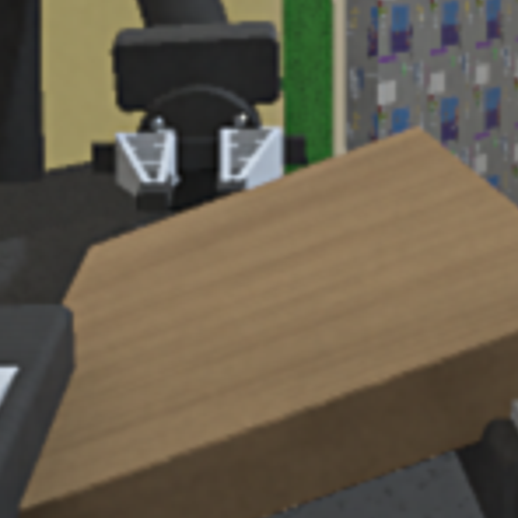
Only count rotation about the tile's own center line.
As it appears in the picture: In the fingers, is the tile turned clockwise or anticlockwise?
Anticlockwise
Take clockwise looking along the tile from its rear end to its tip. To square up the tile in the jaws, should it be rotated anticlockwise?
No
